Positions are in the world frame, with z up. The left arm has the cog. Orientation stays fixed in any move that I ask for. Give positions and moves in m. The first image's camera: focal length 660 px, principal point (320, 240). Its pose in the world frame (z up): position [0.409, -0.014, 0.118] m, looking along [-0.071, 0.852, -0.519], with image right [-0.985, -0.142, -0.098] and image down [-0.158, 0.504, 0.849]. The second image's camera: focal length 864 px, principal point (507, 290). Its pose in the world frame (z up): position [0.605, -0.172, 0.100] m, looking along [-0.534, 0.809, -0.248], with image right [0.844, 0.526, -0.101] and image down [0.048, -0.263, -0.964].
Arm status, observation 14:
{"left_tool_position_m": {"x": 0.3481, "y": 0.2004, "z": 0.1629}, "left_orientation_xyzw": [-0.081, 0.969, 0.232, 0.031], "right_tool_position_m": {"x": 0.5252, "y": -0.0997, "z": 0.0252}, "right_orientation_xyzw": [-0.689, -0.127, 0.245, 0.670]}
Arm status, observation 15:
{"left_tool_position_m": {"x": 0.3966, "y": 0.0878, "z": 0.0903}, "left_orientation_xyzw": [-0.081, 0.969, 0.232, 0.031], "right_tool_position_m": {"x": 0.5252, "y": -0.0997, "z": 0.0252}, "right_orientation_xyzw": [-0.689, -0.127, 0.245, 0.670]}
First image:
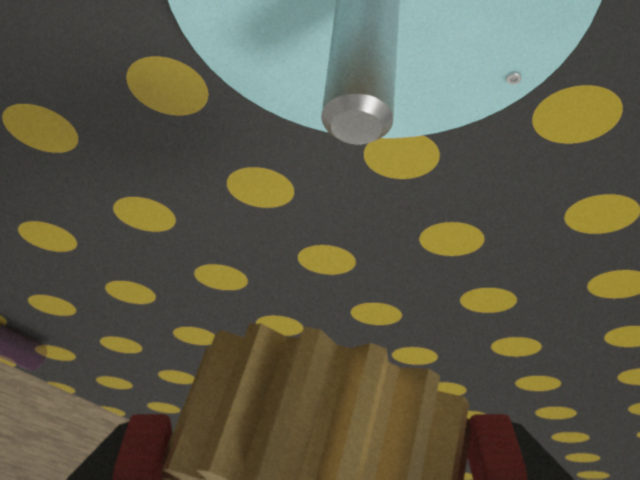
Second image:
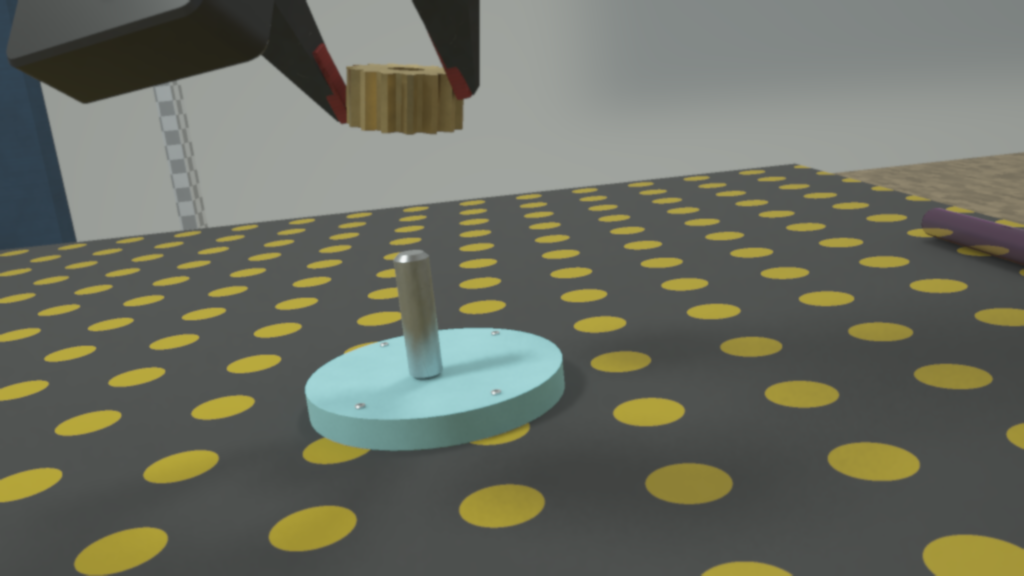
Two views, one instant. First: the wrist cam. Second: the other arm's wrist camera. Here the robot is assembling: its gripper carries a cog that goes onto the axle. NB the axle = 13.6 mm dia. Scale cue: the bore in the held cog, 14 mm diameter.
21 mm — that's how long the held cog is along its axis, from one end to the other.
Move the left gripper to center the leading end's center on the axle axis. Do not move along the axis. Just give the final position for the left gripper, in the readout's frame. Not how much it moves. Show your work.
Now at {"x": 0.3966, "y": 0.0878, "z": 0.0903}
Move by {"x": 0.0017, "y": -0.0092, "z": 0.0000}
x: 0.3966 + 0.0017 = 0.3983
y: 0.0878 - 0.0092 = 0.0786
z: 0.0903 + 0.0000 = 0.0903
So: {"x": 0.3983, "y": 0.0786, "z": 0.0903}
